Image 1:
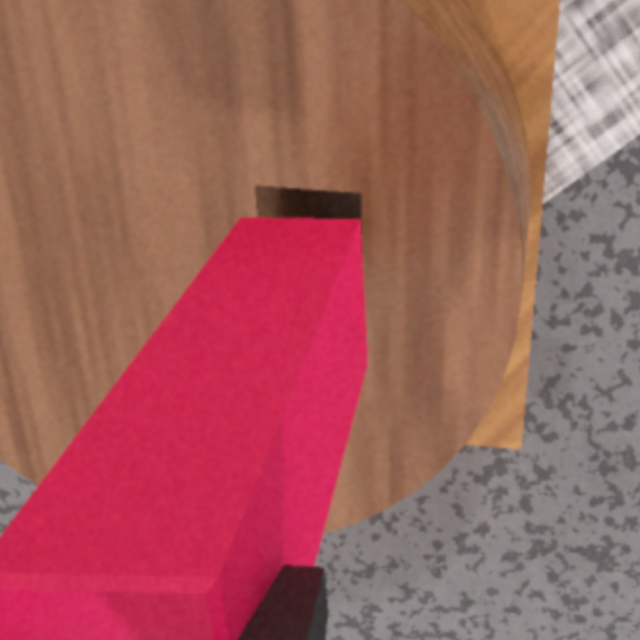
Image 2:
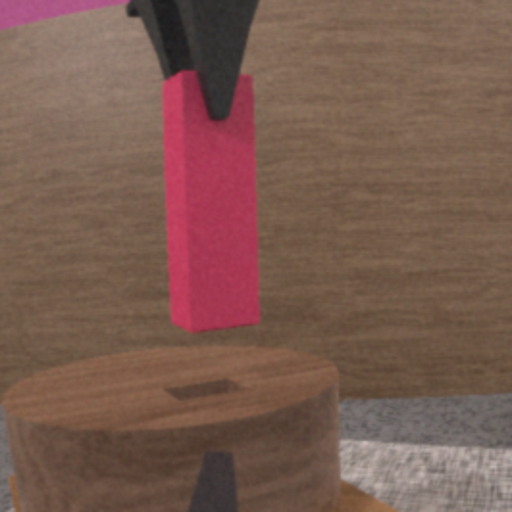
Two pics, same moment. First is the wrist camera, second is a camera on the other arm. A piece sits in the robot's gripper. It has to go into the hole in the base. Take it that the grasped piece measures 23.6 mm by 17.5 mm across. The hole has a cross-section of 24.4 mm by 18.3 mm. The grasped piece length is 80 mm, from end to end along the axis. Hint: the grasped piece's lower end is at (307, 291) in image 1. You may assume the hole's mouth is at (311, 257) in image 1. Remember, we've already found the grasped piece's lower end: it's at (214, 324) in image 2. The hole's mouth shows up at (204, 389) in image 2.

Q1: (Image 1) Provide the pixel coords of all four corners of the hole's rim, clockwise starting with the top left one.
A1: (254, 185), (361, 193), (363, 323), (264, 316)
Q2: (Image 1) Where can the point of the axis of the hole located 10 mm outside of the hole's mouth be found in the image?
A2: (296, 278)
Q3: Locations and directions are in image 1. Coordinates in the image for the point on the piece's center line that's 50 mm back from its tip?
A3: (223, 477)
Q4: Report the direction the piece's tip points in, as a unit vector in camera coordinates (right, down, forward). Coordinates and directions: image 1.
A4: [0.01, -0.50, 0.86]
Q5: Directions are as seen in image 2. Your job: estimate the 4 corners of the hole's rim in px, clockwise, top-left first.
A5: (162, 389), (227, 378), (249, 388), (179, 400)
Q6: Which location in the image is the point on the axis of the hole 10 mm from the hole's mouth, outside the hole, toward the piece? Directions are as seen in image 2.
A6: (202, 360)
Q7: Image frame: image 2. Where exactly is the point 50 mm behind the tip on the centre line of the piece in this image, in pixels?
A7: (209, 169)
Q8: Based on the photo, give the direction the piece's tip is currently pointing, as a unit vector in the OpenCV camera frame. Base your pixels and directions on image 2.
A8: [0.03, 0.97, 0.23]
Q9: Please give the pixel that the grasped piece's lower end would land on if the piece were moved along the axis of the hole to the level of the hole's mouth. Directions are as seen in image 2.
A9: (219, 390)
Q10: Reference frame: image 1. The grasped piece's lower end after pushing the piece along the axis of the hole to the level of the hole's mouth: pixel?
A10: (338, 241)
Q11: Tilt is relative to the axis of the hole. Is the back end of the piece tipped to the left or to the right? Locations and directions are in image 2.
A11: right
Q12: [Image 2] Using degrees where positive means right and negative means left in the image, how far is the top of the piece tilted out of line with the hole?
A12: 2°
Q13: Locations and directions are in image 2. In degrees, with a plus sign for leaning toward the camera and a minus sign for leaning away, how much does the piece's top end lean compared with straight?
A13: +3°
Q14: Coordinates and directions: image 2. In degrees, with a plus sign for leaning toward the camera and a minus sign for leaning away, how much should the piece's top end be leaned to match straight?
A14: -3°
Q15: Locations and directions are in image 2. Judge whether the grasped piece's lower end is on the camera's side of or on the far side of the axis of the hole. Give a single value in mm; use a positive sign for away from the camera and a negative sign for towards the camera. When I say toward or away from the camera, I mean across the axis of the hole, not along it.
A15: -3.5
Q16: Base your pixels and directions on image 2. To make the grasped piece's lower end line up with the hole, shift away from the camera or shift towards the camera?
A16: Away
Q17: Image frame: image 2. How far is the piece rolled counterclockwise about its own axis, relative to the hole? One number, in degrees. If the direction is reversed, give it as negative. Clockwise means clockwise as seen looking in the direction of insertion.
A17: +2
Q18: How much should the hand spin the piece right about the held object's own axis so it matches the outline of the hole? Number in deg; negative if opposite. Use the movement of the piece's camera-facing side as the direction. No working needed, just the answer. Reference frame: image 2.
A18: -2
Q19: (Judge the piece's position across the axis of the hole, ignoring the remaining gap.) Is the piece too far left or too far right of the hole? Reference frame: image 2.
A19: right
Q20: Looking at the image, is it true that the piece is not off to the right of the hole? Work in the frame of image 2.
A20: No
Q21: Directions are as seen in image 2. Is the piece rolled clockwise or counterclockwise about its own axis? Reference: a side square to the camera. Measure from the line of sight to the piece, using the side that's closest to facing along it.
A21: Counterclockwise
